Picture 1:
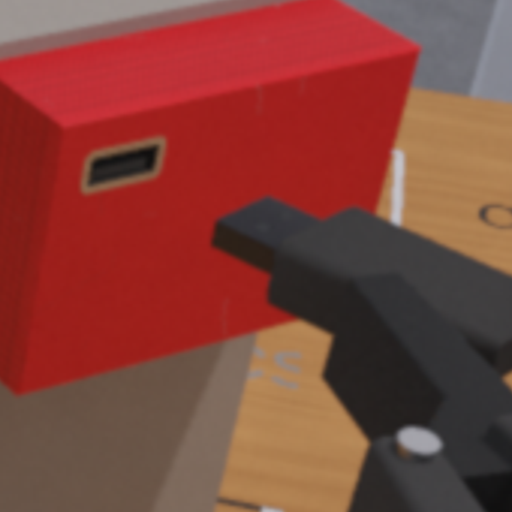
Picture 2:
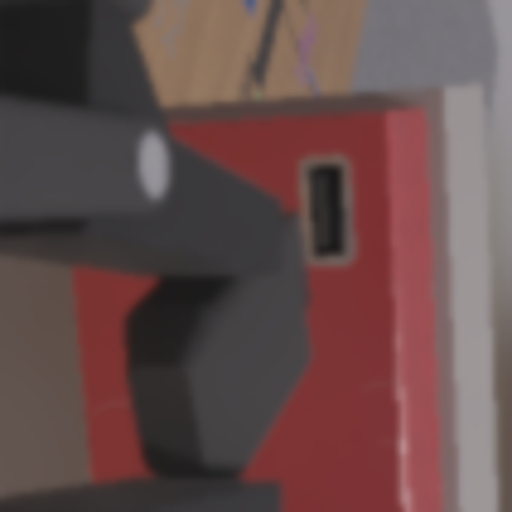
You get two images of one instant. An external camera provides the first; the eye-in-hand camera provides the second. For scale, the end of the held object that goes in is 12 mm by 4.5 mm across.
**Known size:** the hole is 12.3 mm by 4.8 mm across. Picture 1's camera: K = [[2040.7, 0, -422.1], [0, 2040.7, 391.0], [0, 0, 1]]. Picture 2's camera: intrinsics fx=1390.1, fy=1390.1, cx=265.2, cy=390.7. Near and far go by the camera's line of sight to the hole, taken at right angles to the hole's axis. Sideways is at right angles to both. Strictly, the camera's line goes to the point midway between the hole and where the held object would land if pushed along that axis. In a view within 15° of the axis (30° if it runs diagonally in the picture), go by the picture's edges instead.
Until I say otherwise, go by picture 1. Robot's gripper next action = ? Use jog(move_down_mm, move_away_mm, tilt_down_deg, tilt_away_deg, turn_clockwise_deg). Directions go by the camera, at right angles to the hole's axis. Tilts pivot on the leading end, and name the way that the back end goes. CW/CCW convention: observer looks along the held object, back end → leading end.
jog(3.3, -1.9, 9, -10, 0)

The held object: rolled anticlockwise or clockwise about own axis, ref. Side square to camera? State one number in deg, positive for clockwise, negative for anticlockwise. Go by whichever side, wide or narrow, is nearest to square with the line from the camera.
-32

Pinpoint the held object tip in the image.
(238, 220)

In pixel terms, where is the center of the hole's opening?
(123, 165)

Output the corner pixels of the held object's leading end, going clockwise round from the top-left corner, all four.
(214, 218), (267, 193), (261, 221), (208, 246)

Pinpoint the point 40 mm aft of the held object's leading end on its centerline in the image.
(492, 339)

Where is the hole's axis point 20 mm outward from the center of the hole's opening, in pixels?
(207, 227)

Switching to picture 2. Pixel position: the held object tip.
(288, 257)

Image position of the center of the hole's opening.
(327, 211)

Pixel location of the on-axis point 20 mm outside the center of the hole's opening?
(280, 226)

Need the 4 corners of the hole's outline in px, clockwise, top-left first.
(307, 165), (341, 164), (346, 256), (312, 257)

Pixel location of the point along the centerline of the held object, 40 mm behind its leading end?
(178, 404)

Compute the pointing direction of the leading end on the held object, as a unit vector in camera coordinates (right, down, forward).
[0.28, -0.43, 0.86]

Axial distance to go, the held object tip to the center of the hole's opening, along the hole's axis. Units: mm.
21.9 mm

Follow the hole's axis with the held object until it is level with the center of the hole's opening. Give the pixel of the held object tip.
(339, 237)

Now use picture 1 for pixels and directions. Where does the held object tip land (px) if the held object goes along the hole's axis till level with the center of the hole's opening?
(144, 152)
